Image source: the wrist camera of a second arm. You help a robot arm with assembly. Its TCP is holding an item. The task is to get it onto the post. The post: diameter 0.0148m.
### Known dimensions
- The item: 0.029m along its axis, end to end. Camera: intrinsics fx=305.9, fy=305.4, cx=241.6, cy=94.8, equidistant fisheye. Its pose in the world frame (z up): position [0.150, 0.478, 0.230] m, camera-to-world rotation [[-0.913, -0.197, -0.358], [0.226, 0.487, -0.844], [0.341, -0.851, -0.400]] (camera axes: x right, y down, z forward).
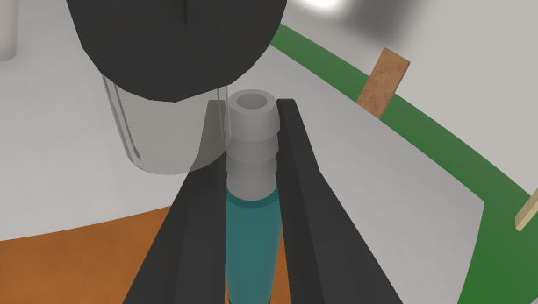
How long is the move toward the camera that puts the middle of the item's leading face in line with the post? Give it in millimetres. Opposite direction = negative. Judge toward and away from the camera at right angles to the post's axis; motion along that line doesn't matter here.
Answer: -22.5
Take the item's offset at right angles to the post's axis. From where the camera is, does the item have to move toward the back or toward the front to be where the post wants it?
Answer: back
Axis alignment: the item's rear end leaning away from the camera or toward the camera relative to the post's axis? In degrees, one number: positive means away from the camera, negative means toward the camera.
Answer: -1
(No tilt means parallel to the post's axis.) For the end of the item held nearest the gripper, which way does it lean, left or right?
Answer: left
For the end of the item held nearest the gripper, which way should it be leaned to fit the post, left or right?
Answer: right
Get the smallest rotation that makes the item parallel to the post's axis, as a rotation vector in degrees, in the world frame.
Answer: [1, -2, 0]
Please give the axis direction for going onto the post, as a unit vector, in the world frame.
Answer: [-0.36, 0.00, -0.93]
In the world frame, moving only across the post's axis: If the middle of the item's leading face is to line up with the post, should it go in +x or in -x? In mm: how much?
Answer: -x, 16.8 mm
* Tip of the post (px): [251, 100]
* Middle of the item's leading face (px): [177, 137]
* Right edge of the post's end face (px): [275, 99]
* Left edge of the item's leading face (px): [126, 140]
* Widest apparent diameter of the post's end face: 48 px
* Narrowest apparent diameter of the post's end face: 25 px
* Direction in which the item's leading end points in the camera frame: [0.04, 0.85, 0.52]
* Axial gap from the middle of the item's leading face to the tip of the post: 7.5 mm
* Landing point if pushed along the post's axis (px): [183, 169]
